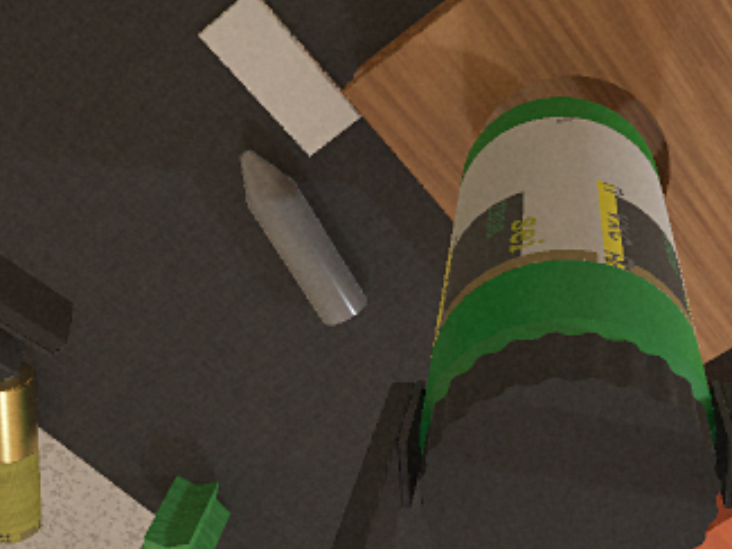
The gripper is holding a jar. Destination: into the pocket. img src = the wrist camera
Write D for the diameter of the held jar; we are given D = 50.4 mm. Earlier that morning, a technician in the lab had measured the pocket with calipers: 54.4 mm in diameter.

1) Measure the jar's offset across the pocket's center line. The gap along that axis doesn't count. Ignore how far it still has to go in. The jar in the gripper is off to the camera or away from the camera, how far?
To the camera, 3.1 mm.
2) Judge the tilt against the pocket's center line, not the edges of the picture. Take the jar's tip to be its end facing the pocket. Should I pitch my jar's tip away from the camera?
Yes.
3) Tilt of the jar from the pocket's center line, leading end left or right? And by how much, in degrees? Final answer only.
Left, 1°
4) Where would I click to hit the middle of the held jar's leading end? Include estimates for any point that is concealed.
(559, 187)
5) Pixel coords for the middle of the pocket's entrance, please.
(571, 172)
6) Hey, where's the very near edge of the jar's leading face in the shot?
(559, 101)
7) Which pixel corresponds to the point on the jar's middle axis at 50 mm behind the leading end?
(563, 286)
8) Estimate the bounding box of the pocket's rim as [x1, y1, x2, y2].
[473, 75, 669, 260]
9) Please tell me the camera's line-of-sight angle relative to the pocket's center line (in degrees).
21°
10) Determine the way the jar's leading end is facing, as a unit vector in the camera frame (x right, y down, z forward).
[-0.02, -0.52, 0.86]
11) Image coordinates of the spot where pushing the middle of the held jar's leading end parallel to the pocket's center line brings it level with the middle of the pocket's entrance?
(560, 161)
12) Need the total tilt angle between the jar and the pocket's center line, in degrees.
3°
